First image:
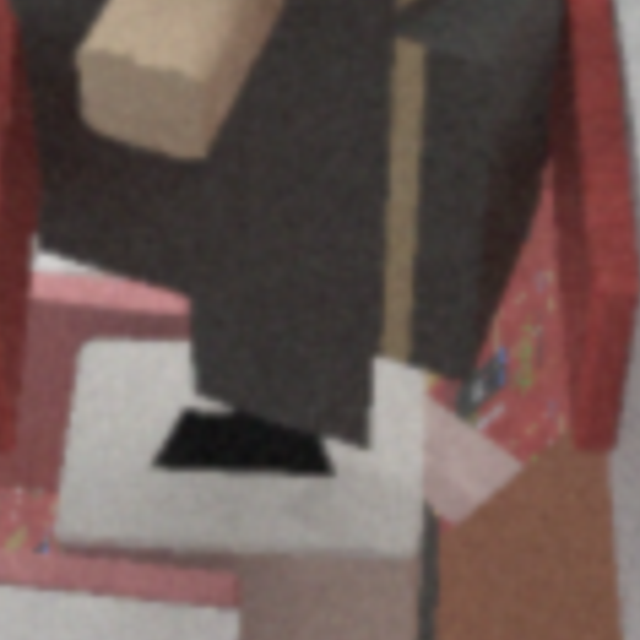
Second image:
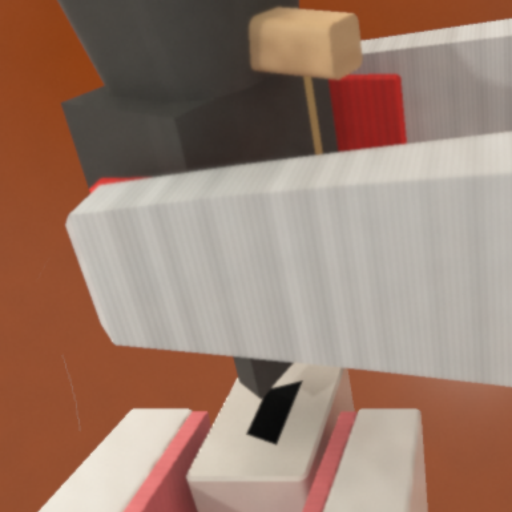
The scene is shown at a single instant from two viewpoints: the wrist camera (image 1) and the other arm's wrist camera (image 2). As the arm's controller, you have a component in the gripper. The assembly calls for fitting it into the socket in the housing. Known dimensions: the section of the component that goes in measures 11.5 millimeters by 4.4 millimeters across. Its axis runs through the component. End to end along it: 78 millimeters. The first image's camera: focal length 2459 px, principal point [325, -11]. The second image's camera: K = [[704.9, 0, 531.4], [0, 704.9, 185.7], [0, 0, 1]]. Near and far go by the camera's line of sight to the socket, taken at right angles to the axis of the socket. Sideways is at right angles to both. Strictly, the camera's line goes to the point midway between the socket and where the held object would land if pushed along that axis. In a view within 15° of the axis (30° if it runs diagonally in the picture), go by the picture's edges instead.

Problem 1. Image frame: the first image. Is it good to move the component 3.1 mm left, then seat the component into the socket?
No. Twist the component 17° counterclockwise, as seen from its back end. Then make that move, and slide it straight in.
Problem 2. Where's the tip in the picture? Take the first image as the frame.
[294, 396]
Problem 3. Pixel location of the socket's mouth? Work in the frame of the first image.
[245, 441]
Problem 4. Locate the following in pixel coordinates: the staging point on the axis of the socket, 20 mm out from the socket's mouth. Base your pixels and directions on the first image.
[236, 244]
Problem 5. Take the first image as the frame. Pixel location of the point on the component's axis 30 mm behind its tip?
[292, 69]
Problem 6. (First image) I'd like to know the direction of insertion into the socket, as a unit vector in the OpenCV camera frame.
[0.00, 0.69, 0.73]
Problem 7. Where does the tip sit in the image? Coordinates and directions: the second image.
[272, 368]
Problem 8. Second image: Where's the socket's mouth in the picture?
[273, 410]
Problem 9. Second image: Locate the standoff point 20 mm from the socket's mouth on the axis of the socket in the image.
[245, 291]
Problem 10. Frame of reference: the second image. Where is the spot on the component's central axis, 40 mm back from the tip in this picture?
[211, 90]
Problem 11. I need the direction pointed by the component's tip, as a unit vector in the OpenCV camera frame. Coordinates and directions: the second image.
[0.00, 0.89, 0.46]
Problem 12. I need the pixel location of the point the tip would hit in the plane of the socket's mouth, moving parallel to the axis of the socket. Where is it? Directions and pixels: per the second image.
[278, 394]
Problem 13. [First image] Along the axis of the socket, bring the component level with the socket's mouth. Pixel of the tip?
[294, 440]
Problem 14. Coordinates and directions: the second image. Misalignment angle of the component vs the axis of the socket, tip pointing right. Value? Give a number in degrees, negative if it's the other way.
0
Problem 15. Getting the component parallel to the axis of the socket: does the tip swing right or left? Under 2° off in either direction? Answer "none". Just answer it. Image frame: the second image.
none
